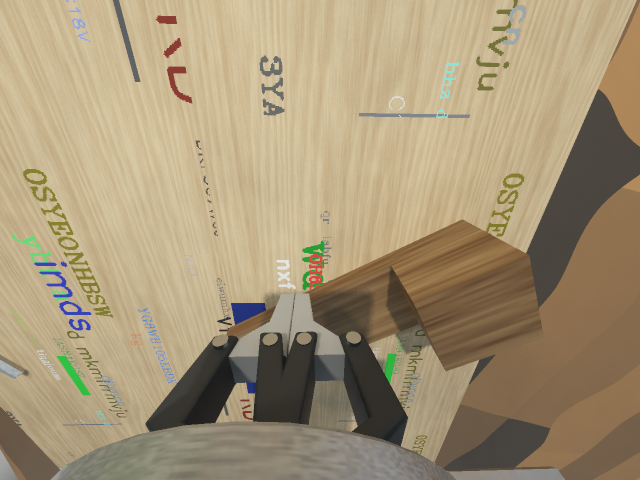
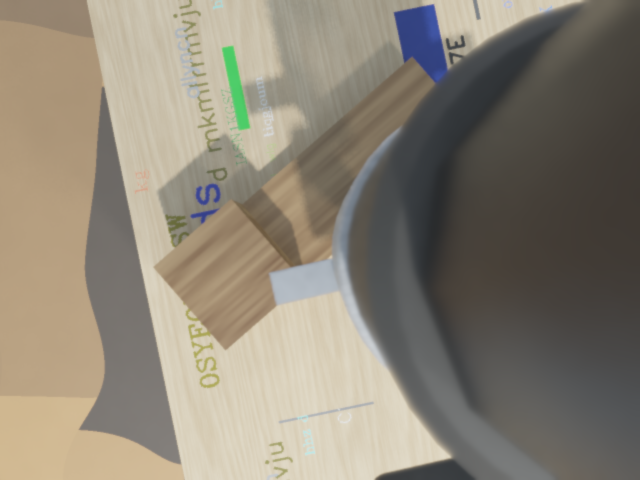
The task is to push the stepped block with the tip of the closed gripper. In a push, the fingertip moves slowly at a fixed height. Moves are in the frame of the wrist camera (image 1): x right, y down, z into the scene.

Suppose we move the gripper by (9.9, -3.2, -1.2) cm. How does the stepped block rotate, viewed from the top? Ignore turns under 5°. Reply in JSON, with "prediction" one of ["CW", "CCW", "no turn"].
{"prediction": "no turn"}
